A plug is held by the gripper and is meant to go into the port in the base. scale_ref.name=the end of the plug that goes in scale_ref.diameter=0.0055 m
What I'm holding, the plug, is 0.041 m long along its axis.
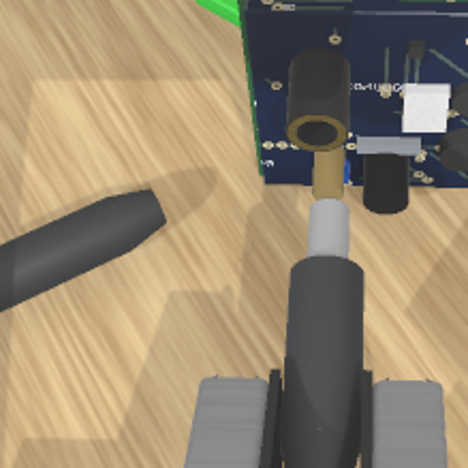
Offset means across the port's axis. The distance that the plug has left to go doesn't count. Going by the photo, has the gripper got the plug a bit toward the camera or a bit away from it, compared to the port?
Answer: A bit away from the camera, 1.2 mm.
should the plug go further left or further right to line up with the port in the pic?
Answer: further left
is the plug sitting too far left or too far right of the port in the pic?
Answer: too far right
